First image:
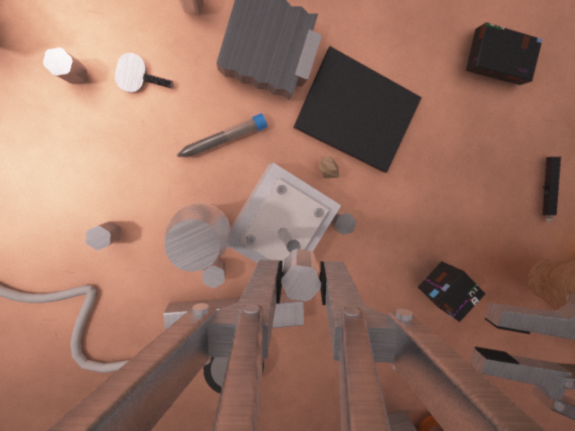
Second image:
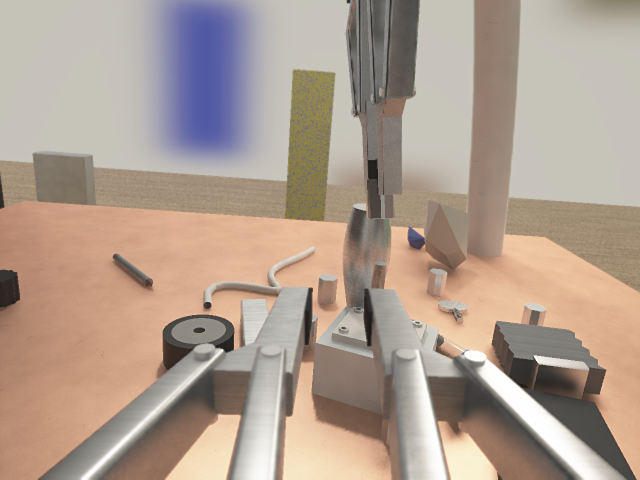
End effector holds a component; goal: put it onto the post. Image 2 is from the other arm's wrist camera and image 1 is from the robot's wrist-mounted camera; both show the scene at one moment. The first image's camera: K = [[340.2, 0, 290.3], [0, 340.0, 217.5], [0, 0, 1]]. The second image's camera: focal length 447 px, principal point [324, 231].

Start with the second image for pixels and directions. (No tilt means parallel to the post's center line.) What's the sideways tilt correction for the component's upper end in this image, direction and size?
Right, 8°

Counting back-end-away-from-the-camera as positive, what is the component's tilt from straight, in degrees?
9 degrees

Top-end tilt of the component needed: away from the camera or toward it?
The top end needs tilting 9° toward the camera.

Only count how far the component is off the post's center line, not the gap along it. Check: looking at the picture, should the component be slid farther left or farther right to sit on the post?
Farther right
